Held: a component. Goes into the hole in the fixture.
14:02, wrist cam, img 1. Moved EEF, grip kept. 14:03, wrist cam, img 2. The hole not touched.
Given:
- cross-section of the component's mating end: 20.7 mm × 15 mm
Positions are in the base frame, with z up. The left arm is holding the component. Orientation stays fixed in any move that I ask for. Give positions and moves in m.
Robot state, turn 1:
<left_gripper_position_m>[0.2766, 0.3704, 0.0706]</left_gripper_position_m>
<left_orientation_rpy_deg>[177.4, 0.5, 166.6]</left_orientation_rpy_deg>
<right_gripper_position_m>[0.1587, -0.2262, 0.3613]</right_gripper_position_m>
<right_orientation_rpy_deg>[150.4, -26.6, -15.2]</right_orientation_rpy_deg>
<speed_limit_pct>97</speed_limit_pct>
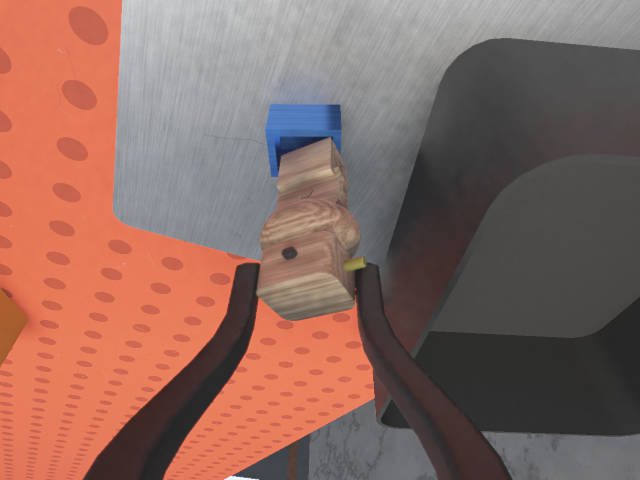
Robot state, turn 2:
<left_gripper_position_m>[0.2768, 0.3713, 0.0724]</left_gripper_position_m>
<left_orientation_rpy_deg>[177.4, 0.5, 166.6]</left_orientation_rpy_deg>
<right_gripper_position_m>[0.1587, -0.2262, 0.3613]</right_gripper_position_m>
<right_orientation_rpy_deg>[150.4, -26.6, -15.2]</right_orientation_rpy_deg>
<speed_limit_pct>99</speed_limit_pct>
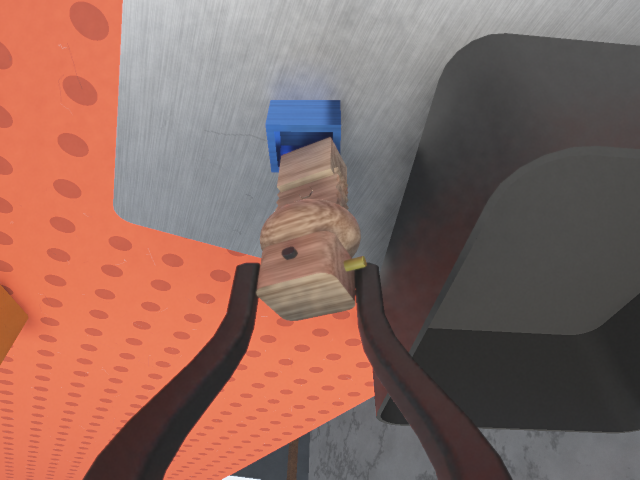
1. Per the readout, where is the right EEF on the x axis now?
0.1587 m
